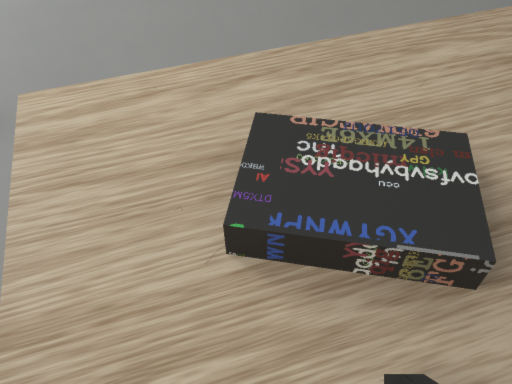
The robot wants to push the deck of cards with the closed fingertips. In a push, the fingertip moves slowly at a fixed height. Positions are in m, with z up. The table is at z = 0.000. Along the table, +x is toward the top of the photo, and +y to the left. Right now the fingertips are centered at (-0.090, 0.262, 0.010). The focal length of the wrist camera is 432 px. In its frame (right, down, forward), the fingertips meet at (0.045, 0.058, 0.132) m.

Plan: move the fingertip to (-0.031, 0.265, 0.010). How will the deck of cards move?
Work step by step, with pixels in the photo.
The push goes from (402, 381) to (359, 226).
In the photo, it goes mostly up.
The center of mass is at (352, 190).
The push's line passes through the center of mass.
Pushing up, through the center of mass, slides it with almost no turn.
Answer: It slides along with almost no turn.

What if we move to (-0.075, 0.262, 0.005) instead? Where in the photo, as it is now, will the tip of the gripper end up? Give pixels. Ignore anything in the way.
(389, 341)

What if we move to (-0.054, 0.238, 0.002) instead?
(438, 290)
